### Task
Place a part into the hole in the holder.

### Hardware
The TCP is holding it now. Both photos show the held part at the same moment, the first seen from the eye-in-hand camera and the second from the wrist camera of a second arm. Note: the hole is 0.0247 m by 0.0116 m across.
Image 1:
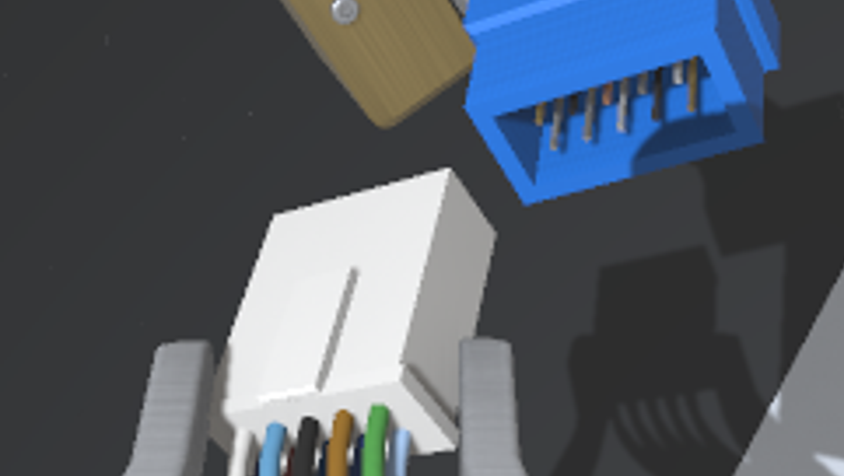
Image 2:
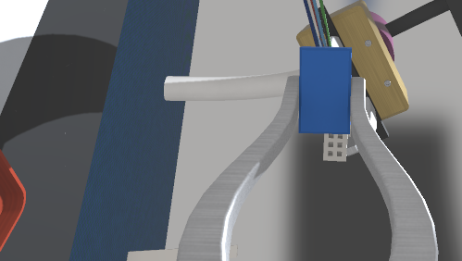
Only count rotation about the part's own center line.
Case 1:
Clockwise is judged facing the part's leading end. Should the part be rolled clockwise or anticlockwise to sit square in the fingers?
anticlockwise
